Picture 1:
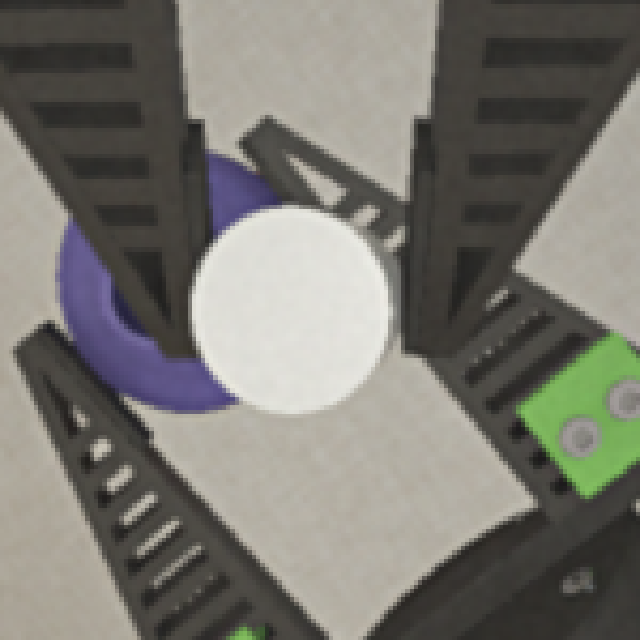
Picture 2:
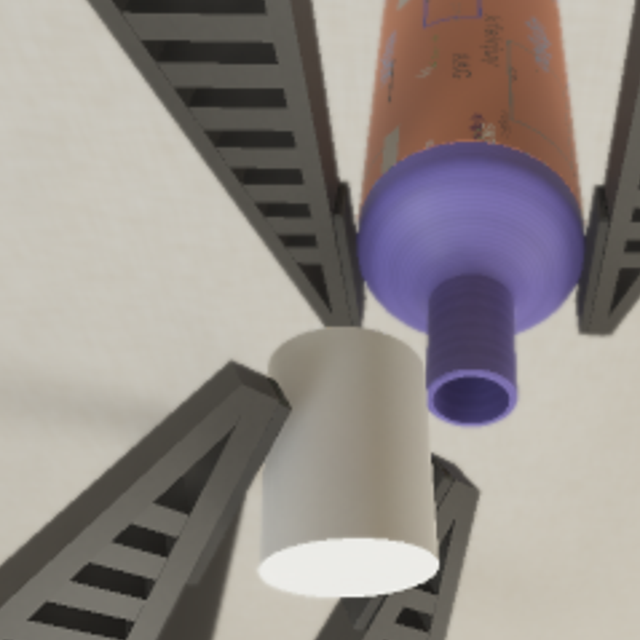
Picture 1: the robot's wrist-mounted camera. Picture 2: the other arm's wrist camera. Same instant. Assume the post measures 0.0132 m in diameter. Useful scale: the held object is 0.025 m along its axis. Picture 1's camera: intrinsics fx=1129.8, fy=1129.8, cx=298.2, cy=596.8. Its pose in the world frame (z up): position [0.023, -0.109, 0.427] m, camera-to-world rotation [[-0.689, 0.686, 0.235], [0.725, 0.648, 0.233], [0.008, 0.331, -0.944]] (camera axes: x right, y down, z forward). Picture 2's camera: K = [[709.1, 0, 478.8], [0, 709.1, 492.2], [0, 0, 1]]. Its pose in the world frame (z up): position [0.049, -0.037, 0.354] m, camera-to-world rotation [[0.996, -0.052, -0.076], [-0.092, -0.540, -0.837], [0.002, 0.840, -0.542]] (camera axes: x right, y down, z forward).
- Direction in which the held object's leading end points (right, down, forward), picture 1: [0.15, -0.28, 0.95]
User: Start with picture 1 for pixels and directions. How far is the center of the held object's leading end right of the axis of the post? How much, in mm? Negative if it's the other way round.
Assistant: 20
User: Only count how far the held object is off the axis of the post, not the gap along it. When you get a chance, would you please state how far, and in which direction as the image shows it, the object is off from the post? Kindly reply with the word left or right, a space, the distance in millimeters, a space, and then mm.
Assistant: right 20 mm
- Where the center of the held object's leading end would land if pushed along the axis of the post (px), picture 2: (352, 333)
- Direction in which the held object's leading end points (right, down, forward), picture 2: [-0.09, -0.90, 0.42]
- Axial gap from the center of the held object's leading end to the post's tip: 6 mm
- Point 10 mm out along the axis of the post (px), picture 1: (141, 297)
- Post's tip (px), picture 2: (471, 401)
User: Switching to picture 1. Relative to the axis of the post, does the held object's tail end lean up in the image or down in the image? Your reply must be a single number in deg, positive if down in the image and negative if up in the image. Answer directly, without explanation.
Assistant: -1
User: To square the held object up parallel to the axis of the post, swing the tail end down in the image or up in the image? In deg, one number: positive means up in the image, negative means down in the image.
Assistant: -1
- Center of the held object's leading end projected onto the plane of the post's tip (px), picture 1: (324, 300)
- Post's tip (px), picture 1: (155, 293)
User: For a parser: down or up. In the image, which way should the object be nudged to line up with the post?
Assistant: up
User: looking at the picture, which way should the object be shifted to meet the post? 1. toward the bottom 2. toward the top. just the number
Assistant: 2
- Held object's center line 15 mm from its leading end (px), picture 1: (305, 308)
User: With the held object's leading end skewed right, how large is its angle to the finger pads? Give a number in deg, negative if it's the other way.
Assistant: 8
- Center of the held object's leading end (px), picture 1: (324, 302)
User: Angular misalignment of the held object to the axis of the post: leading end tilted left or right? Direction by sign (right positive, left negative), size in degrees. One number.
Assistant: 7
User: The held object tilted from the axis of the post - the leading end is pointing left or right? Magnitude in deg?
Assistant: 7° right
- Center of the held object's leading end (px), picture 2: (347, 373)
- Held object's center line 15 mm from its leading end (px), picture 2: (349, 486)
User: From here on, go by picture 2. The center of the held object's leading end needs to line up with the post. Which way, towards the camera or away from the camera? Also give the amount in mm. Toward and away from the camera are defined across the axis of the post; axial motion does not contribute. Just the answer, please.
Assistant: 12 mm away
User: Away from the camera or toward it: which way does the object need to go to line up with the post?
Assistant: away
